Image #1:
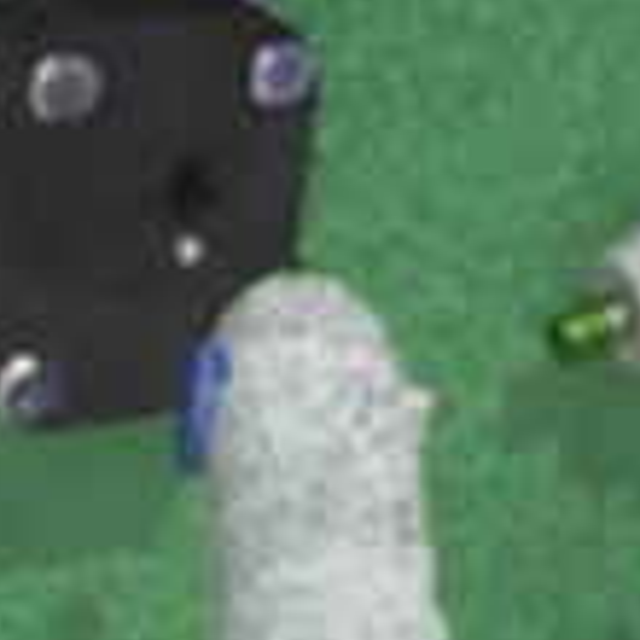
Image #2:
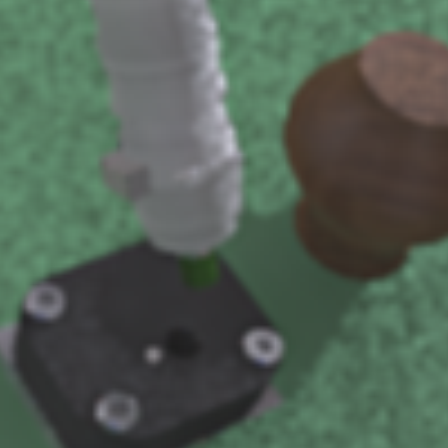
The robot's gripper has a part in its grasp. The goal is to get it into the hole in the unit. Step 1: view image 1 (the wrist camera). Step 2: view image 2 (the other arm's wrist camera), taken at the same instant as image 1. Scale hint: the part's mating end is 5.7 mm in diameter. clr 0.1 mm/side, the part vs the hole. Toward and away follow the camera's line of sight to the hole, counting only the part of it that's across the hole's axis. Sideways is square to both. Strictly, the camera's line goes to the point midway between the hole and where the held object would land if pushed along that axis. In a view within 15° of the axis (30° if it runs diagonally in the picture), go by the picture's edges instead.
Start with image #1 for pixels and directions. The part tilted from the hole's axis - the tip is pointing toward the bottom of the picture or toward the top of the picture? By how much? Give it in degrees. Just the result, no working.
22° up
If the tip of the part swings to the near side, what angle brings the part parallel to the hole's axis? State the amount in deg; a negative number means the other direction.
19
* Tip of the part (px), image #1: (290, 285)
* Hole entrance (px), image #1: (195, 189)
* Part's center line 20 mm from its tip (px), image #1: (304, 419)
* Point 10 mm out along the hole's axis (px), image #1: (251, 231)
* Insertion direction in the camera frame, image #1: [-0.51, -0.26, 0.82]
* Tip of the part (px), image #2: (200, 278)
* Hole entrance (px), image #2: (182, 343)
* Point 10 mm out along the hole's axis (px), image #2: (197, 308)
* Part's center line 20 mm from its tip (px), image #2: (180, 163)
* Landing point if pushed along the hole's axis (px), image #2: (173, 343)
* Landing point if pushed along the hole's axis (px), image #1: (187, 204)
